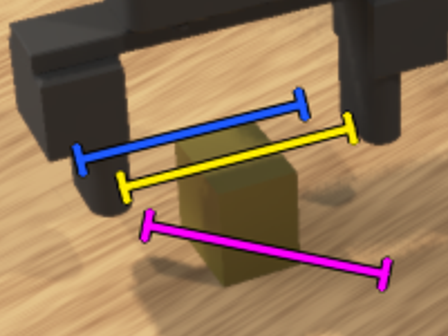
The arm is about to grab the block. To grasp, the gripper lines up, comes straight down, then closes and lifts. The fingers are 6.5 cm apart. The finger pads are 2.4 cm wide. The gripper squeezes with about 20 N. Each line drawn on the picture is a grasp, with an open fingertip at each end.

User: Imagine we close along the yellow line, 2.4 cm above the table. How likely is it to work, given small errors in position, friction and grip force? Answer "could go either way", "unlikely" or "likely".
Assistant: likely
